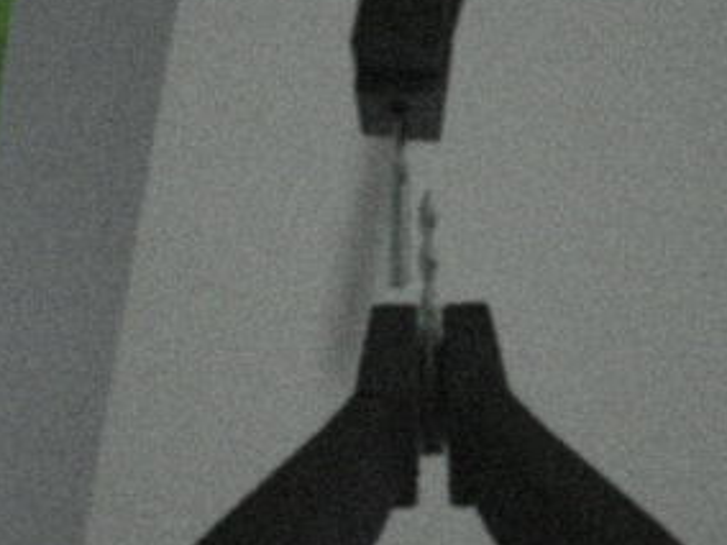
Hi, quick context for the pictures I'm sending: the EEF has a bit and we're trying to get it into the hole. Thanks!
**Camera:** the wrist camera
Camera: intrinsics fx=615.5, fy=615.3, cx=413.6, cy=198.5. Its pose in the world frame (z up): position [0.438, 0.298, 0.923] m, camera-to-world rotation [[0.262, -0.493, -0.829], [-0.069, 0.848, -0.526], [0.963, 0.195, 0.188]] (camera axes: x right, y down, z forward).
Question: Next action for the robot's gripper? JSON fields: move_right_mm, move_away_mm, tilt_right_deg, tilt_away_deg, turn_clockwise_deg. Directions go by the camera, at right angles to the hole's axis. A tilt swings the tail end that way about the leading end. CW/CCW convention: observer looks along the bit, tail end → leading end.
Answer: {"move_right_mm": -6.3, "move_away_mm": -7.4, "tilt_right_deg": 0, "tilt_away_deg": 6, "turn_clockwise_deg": 0}
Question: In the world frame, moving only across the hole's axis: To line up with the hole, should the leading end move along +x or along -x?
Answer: +x
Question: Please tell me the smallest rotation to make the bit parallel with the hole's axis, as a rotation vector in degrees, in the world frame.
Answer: [2, 0, 6]
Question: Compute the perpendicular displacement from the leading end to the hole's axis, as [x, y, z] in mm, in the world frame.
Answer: [5.5, 0.6, -8.0]
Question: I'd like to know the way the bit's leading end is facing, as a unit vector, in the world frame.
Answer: [-0.10, -0.99, -0.05]
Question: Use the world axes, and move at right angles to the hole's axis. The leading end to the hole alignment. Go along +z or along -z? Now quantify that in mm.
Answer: 8 mm -z
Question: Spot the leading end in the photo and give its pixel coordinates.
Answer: [427, 195]
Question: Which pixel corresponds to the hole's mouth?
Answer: [399, 107]
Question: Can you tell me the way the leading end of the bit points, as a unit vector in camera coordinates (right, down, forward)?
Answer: [0.00, -0.80, 0.60]
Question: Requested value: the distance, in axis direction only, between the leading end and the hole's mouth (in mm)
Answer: 18
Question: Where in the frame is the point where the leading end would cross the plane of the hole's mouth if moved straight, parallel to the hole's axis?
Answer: [426, 127]
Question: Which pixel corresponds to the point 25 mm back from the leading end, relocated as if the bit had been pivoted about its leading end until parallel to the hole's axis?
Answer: [429, 303]
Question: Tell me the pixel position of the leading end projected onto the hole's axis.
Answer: [398, 177]
